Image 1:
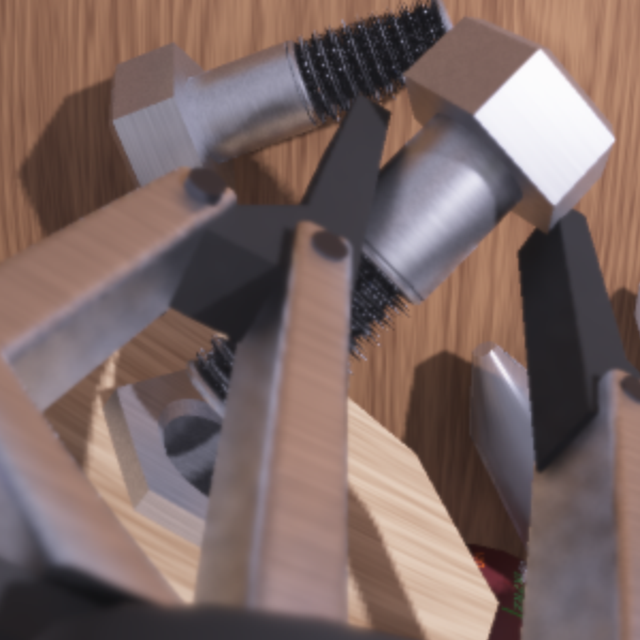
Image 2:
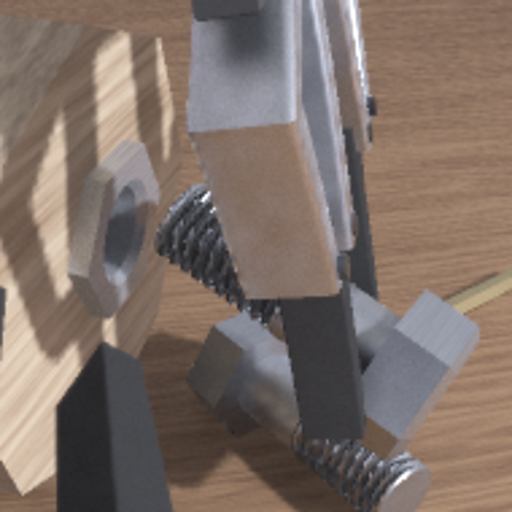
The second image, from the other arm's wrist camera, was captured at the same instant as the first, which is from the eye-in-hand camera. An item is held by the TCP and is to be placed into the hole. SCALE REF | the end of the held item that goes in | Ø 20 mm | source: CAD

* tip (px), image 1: (229, 408)
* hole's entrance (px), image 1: (224, 454)
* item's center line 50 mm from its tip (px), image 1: (452, 183)
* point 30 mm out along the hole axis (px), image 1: (326, 327)
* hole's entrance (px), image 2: (126, 232)
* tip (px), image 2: (178, 216)
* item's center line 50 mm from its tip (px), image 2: (357, 342)
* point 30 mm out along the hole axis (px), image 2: (250, 259)
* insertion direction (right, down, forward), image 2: [-0.89, -0.21, 0.41]
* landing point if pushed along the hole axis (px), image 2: (135, 207)
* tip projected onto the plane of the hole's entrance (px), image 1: (194, 452)
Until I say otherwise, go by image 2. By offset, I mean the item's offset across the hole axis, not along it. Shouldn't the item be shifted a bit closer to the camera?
Yes
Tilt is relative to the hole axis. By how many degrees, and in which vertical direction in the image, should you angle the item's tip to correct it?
22° down
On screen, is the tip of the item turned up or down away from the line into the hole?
up
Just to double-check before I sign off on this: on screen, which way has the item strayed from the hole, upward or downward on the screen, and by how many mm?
Upward, 6.0 mm
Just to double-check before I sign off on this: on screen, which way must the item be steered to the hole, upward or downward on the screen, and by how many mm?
Downward, 6.0 mm
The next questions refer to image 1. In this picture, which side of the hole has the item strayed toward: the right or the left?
It has strayed toward the left.
